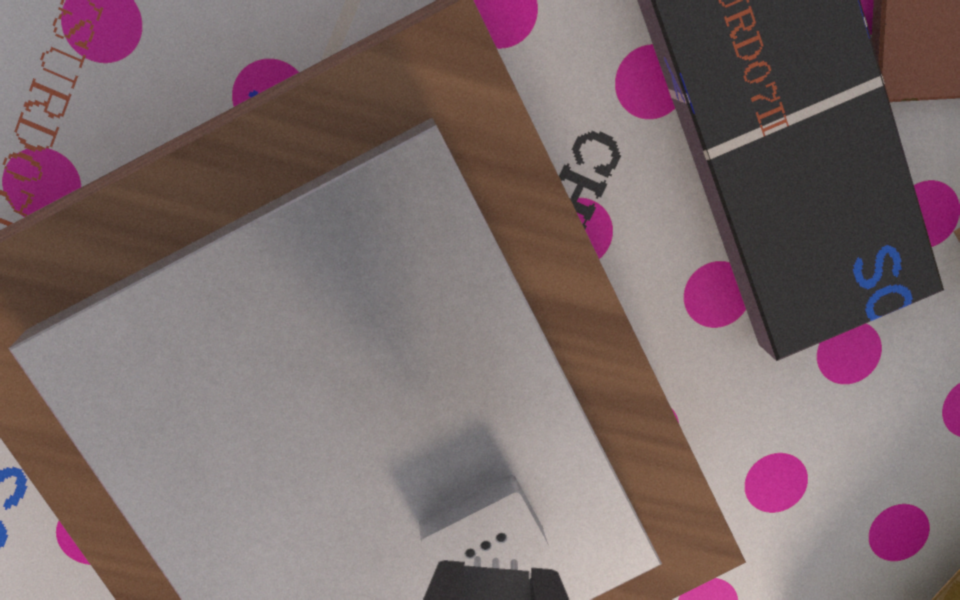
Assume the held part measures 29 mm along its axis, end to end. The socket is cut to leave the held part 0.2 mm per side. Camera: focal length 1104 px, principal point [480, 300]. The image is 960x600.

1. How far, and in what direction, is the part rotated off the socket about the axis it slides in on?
32 degrees clockwise
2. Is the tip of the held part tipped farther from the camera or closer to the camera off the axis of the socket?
farther
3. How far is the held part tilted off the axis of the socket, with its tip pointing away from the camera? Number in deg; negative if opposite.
7
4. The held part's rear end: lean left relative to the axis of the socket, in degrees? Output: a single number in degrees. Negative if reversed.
6
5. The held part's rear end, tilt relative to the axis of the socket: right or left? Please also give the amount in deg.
6 deg left
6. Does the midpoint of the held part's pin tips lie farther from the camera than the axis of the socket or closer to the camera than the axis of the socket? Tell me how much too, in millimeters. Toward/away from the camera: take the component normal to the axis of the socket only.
2 mm closer
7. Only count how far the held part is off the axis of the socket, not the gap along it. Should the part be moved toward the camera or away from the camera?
away from the camera
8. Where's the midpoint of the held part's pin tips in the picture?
[495, 560]
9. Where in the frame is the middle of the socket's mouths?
[485, 545]
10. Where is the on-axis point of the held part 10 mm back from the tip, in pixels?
[495, 593]
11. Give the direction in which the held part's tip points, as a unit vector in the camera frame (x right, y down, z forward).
[0.02, -0.19, 0.98]
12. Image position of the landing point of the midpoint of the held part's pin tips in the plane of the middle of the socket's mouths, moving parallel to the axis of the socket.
[489, 533]
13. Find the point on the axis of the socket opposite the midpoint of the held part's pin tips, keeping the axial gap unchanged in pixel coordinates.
[491, 573]
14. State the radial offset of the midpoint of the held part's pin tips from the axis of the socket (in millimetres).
2
